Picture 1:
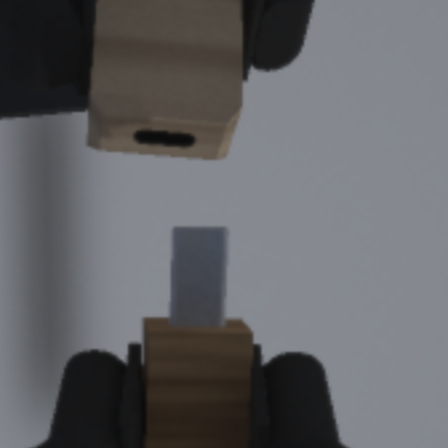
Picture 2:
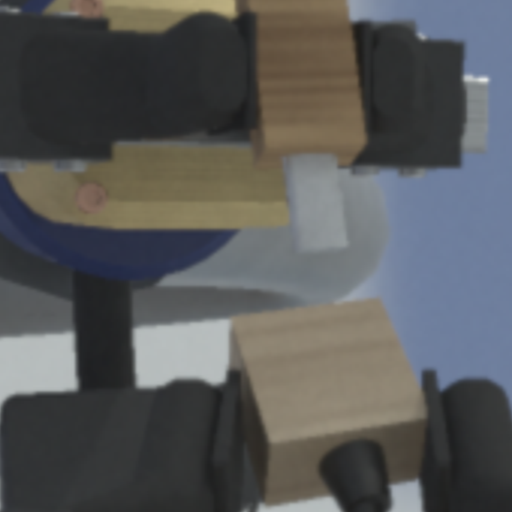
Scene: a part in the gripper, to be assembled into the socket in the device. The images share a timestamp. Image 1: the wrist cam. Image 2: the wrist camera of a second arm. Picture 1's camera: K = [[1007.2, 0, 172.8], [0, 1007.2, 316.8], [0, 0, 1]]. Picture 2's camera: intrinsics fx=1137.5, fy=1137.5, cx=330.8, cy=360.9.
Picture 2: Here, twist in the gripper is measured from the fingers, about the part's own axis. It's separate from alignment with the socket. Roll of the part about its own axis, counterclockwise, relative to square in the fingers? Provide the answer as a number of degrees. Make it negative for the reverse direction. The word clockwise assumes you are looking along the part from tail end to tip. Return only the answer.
-7

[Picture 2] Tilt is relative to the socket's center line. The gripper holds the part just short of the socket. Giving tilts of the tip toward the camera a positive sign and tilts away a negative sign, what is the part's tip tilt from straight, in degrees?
-32°

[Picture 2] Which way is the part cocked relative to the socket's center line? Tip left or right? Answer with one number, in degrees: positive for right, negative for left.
-14

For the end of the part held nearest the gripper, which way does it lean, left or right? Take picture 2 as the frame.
right

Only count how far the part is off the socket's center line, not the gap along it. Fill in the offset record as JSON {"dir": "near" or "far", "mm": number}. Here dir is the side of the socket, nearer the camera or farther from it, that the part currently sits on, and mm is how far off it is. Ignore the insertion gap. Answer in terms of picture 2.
{"dir": "near", "mm": 1.0}
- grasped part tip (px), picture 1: (200, 227)
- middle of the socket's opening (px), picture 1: (164, 138)
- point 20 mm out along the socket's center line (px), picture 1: (160, 299)
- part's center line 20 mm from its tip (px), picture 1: (194, 399)
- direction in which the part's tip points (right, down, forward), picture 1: [0.03, -0.98, -0.20]
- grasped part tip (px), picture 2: (320, 250)
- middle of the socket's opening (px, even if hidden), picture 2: (302, 329)
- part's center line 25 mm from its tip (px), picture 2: (295, 44)
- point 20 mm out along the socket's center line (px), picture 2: (259, 214)
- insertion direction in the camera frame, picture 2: [0.28, 0.72, -0.64]
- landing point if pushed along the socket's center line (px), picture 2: (344, 307)
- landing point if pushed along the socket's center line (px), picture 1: (201, 155)

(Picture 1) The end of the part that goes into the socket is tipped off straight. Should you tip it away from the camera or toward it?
away

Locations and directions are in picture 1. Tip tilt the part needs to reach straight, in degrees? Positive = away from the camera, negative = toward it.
+35°
